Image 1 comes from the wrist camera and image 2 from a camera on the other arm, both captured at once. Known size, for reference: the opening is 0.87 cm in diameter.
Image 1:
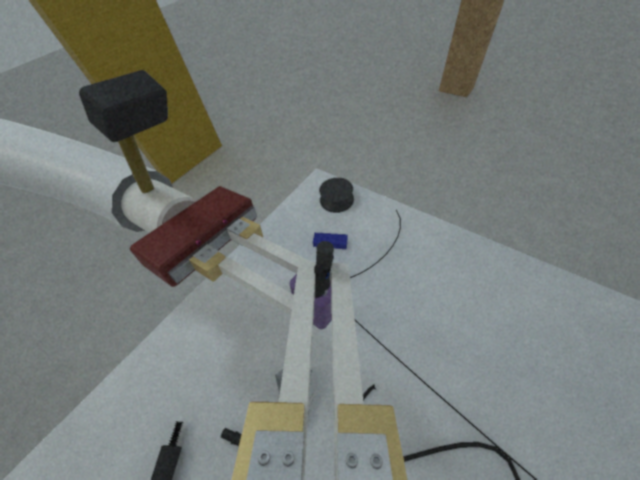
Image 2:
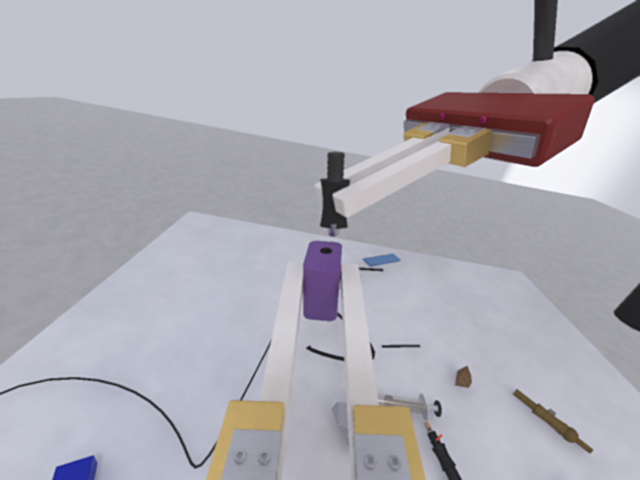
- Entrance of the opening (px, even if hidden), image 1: (317, 290)
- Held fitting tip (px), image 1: (321, 293)
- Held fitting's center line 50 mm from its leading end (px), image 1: (325, 250)
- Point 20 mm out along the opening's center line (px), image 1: (317, 276)
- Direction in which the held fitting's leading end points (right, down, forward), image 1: [-0.04, 0.66, 0.75]
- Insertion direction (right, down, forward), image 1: [0.00, 0.66, 0.75]
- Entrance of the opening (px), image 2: (326, 250)
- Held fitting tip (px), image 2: (333, 234)
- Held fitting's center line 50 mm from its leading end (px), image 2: (335, 159)
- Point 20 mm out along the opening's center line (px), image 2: (327, 223)
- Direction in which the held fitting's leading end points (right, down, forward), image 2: [-0.01, 0.89, 0.45]
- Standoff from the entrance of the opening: 9.0 mm
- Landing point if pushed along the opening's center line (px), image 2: (332, 246)
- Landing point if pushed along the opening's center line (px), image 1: (321, 299)

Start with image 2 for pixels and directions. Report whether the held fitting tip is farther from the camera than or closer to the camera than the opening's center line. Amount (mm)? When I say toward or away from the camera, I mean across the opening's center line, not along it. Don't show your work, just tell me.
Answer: Farther, 6.9 mm

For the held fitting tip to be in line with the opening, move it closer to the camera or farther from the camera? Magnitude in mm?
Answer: Closer, 6.9 mm

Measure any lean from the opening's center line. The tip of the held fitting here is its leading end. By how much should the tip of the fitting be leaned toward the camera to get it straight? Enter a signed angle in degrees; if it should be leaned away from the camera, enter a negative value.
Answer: -2°

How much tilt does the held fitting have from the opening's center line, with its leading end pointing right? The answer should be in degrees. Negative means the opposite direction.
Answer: 1

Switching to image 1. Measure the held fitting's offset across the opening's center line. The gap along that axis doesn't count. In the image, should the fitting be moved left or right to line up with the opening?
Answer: Left

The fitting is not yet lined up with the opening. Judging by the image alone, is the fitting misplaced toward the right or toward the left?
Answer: Toward the right
